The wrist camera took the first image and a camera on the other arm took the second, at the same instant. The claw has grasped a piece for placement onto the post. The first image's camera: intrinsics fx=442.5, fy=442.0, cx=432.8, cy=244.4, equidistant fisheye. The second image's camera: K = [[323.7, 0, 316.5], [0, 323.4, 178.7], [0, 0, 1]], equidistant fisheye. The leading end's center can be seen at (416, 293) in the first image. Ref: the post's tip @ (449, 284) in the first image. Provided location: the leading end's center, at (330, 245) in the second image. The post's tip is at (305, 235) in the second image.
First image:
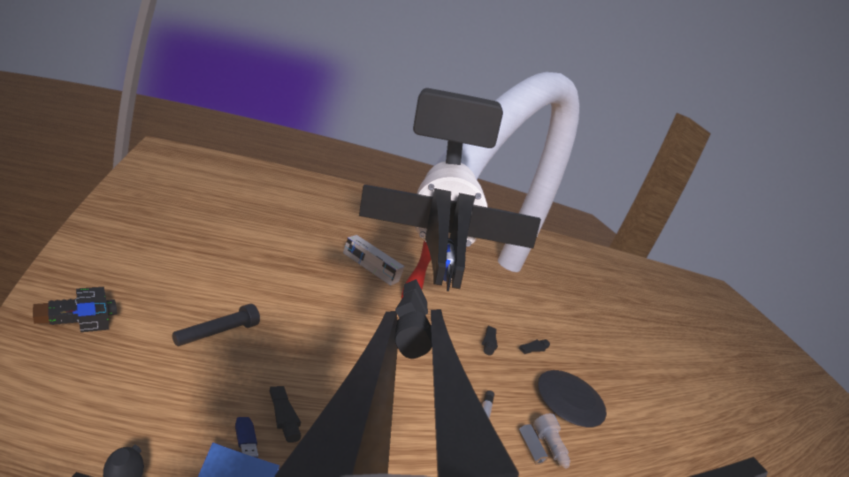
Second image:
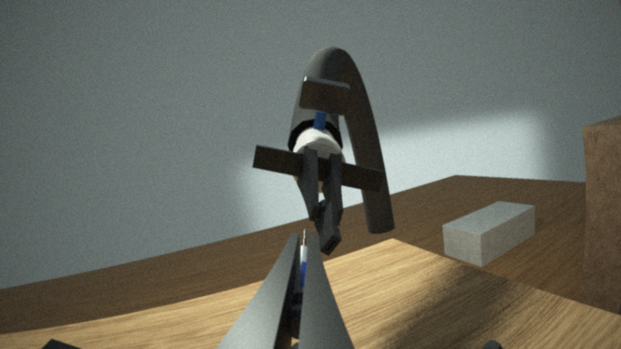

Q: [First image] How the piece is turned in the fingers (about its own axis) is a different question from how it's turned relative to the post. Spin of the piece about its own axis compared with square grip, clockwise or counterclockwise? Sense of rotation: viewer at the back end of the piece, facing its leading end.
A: Counterclockwise
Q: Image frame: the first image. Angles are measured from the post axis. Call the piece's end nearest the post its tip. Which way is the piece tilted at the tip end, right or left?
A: Left
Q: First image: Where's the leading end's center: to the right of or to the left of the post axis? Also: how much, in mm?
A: 15 mm left
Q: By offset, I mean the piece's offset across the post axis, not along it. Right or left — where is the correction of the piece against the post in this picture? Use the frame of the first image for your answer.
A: Right
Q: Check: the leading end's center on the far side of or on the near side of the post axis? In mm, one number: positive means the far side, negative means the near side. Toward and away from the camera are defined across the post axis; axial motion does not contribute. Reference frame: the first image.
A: +5
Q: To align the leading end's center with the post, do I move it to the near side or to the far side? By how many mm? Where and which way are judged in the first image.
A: 5 mm to the near side
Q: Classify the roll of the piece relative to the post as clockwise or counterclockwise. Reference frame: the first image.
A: Counterclockwise
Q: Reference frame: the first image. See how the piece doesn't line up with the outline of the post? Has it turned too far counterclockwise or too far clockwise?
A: counterclockwise
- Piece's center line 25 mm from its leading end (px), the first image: (415, 312)
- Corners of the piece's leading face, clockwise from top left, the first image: (403, 284), (416, 278), (427, 302), (415, 307)
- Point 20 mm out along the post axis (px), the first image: (449, 298)
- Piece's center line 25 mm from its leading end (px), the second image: (327, 225)
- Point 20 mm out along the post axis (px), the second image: (306, 219)
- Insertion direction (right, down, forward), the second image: [0.00, 0.30, -0.95]
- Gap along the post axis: 1 mm
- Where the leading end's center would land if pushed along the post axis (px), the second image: (330, 246)
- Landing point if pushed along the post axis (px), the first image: (416, 292)
